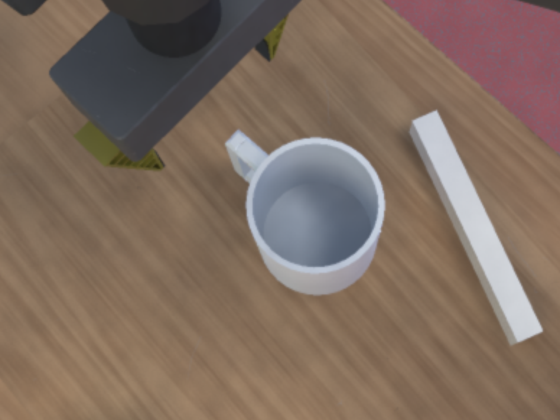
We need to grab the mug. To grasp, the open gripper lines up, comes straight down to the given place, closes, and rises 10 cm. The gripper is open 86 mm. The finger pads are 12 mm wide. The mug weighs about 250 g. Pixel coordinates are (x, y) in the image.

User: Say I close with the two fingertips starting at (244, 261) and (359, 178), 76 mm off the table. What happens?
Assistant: A finger hits the mug on the way in.
